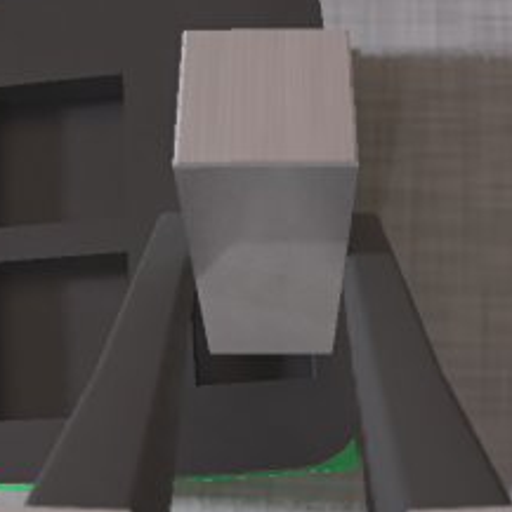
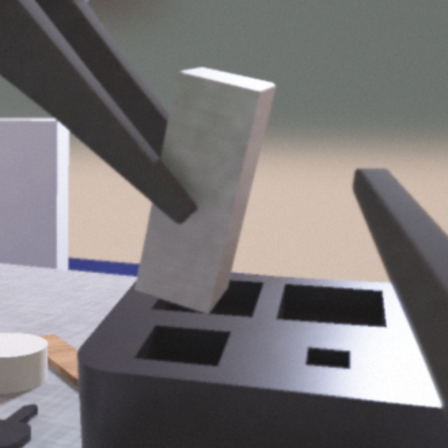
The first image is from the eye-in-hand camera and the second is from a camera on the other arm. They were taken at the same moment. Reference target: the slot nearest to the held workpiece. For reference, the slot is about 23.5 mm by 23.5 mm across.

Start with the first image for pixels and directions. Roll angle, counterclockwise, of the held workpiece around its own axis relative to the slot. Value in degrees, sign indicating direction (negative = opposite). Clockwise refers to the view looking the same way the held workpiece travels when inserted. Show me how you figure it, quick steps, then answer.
Across its leading end, its midline runs from [214, 299] to [327, 299]
Matched to the slot, that would run from [214, 304] to [327, 295]
So it's rolled about 5° clockwise
=> -5
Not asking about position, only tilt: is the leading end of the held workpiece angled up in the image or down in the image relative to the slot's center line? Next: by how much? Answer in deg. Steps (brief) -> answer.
Leading end at [270, 299]
50 mm back along its center line: [267, 135]
If it were straight, that would be at [272, 214]
The difference has a component of 81.9 px up in the image
At about 7.52 px/mm, that's 81.9 / 7.52 = 10.9 mm
Its back end leans asin(10.9 / 50) = 13° that way, so its leading end points down in the image
=> Down, 13°
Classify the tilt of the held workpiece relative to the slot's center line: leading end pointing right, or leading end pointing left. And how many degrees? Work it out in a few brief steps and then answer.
Leading end at [270, 299]
50 mm back along its center line: [267, 135]
If it were straight, that would be at [272, 214]
The difference has a component of 5.4 px left
At about 8.06 px/mm, that's 5.4 / 8.06 = 0.7 mm
Its back end leans asin(0.7 / 50) = 1° that way, so its leading end points right
=> Right, 1°
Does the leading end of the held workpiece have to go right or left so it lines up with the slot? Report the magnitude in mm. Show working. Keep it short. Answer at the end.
Leading end at [270, 299], slot at [251, 322]
Gap along the axis ≈ 18.0 mm
Pushed straight in, it lands at [270, 318]
Its miss has a component of 19.1 px right
Scale that way ≈ 5.1 px/mm
Offset = 19.1 / 5.1 = 3.7 mm
=> Left, 3.7 mm
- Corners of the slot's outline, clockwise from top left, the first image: [188, 269], [305, 260], [316, 376], [195, 386]
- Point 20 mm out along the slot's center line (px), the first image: [249, 301]
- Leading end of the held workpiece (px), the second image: [182, 290]
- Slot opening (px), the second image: [184, 344]
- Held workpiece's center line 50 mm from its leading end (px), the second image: [221, 113]
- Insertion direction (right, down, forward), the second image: [0.02, 0.97, 0.24]
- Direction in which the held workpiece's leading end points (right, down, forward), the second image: [-0.19, 0.94, 0.29]
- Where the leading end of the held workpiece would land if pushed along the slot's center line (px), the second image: [183, 350]
